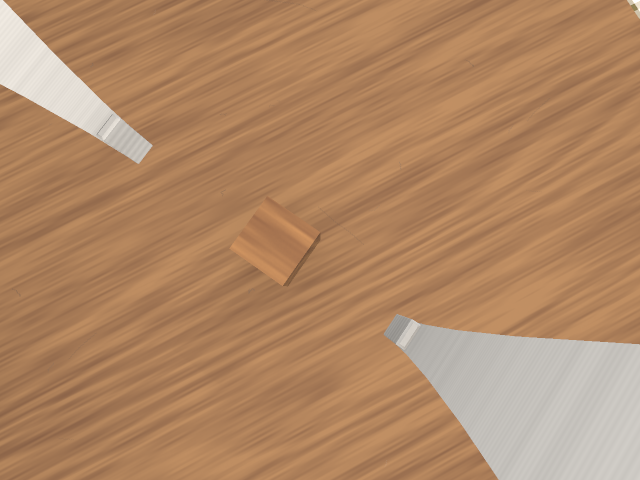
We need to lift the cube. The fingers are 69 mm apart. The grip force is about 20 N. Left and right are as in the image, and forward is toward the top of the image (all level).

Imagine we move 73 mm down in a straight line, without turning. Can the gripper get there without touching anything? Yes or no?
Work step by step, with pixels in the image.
Path of the gripper's tip: (264, 237) to (290, 259)
Height above the table: 108 mm to 34 mm
Nothing is in the way.
Answer: Yes
